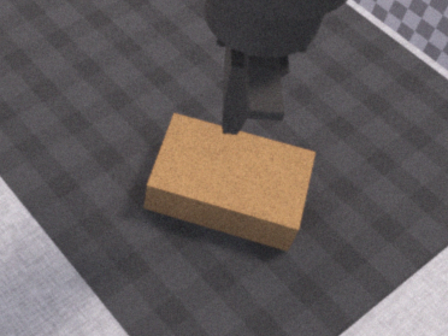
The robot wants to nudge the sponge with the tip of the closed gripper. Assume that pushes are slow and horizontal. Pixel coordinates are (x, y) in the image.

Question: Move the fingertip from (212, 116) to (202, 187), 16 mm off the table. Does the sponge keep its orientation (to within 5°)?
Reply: No
